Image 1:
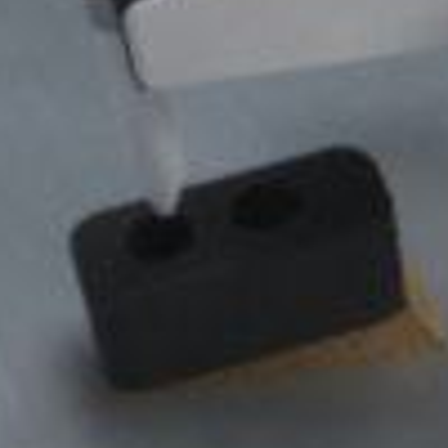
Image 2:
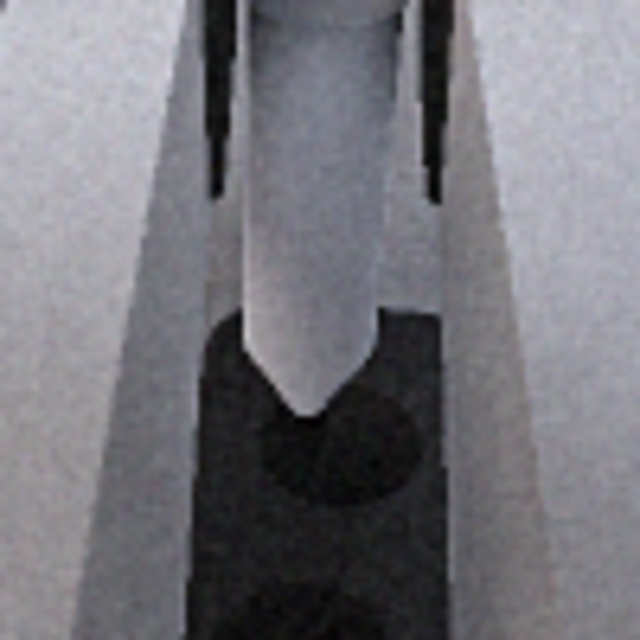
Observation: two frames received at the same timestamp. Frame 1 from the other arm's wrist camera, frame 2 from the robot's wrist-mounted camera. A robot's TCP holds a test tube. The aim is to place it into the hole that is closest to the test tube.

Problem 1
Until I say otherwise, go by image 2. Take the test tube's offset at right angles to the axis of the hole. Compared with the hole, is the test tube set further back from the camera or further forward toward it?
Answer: Further forward

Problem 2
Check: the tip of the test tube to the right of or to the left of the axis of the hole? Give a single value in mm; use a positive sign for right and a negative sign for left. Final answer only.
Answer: -2.5

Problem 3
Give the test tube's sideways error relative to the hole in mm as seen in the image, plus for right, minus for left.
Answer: -2.5 mm
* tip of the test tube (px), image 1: (166, 210)
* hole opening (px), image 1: (158, 236)
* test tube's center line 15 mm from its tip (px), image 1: (151, 141)
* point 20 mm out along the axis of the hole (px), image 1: (136, 147)
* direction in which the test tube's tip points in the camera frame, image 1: [0.14, 0.76, 0.63]
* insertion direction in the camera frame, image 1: [0.15, 0.74, 0.65]
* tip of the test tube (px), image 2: (306, 403)
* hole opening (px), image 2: (339, 441)
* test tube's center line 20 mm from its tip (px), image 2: (314, 216)
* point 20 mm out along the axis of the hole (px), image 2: (344, 264)
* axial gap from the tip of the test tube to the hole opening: 7.0 mm
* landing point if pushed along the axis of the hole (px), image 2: (305, 459)
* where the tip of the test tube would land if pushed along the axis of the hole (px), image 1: (173, 240)

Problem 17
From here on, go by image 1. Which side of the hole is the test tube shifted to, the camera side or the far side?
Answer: The camera side, 2.1 mm.

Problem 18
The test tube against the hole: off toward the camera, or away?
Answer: toward the camera
